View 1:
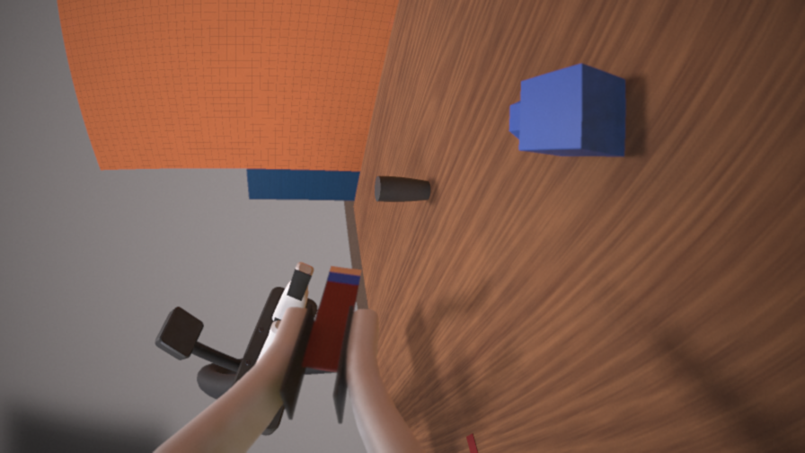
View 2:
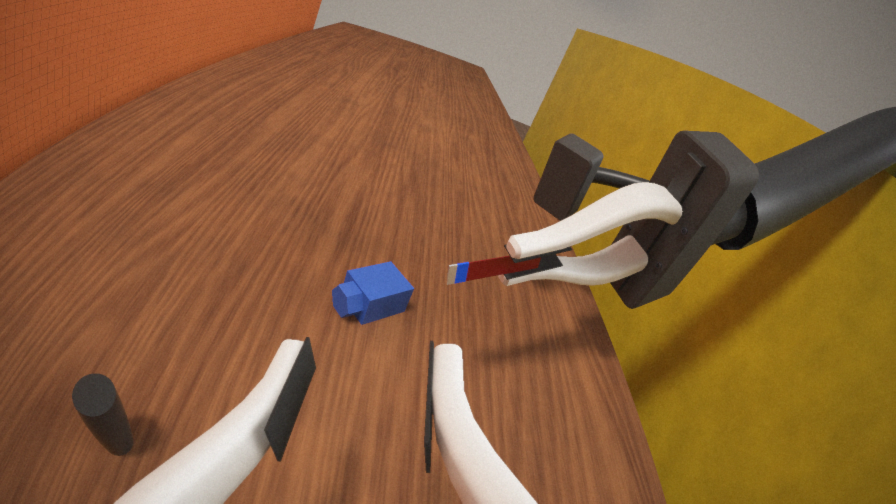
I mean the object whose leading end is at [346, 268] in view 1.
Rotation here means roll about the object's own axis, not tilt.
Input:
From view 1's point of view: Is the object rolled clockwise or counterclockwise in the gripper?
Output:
clockwise
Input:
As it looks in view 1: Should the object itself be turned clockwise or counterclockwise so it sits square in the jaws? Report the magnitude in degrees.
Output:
counterclockwise, 8°
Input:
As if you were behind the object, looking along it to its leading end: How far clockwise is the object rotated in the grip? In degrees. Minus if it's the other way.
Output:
+8
